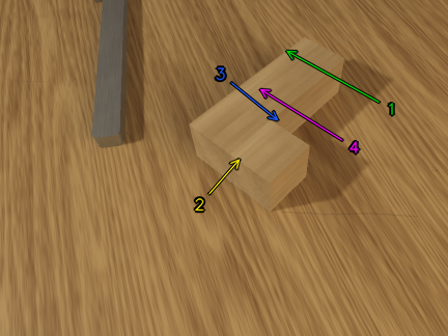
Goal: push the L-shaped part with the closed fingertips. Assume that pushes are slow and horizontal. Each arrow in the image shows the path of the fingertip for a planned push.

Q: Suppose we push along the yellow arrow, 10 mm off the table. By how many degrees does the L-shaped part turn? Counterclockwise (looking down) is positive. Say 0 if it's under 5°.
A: 0
